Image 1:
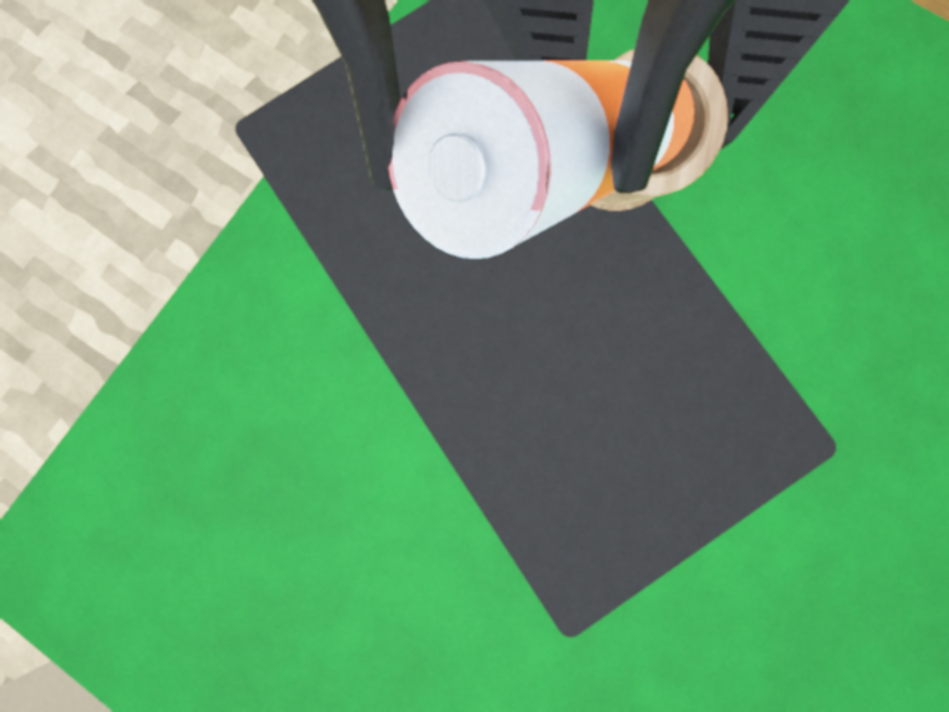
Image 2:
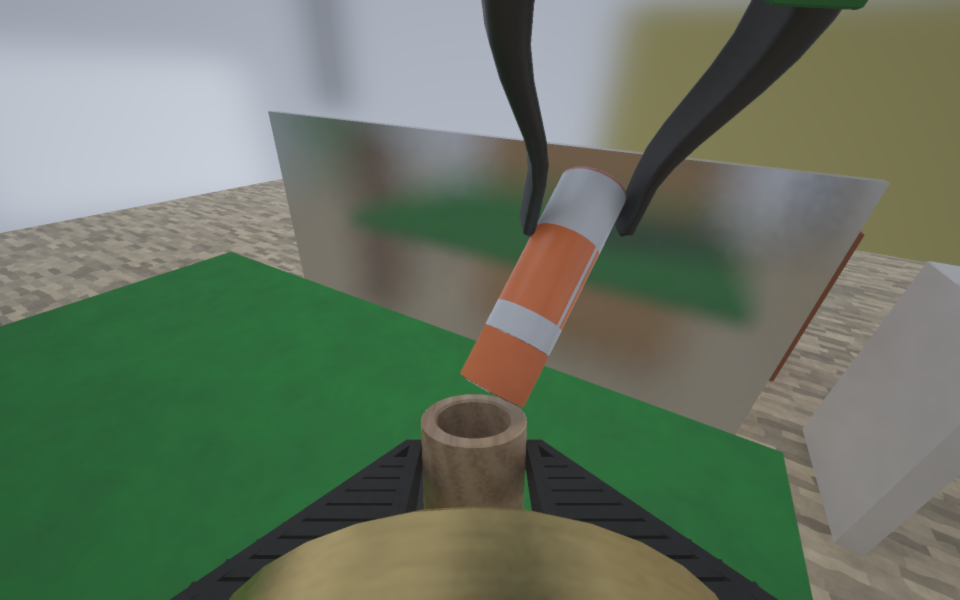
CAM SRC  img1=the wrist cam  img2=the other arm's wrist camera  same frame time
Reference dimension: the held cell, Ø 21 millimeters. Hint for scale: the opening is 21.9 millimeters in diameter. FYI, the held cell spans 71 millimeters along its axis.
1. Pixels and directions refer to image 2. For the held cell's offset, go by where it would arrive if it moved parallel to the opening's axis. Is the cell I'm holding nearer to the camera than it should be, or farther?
It's farther than it should be.

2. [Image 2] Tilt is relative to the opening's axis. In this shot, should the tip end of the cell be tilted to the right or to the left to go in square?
It should be tilted to the right.

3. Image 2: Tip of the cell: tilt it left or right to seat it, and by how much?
Right by 27°

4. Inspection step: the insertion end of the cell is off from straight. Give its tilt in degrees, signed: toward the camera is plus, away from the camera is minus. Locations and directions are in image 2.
19°

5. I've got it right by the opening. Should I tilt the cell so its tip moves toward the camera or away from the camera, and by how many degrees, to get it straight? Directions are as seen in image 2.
Tip away from the camera, 19°

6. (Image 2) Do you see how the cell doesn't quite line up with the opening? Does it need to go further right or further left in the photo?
It needs to go further left.

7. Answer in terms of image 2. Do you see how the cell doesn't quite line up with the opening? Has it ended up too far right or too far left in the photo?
It's ended up too far right.

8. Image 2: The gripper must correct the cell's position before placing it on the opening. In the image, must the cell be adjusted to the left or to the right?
To the left
